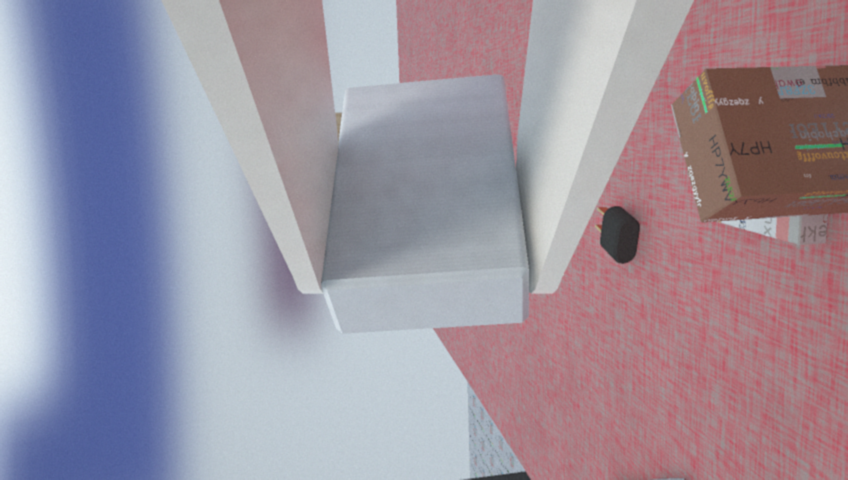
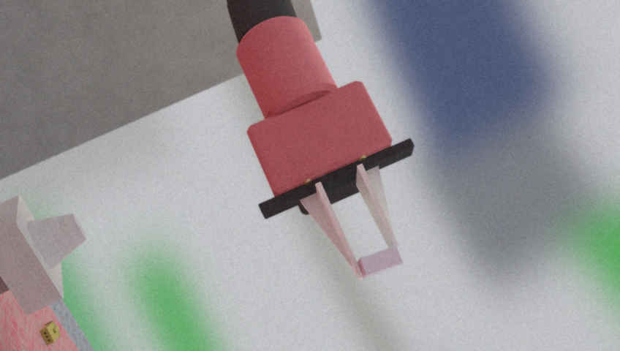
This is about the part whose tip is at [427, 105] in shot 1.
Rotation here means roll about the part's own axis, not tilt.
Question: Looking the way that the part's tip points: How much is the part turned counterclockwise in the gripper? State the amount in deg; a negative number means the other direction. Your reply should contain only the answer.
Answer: 6
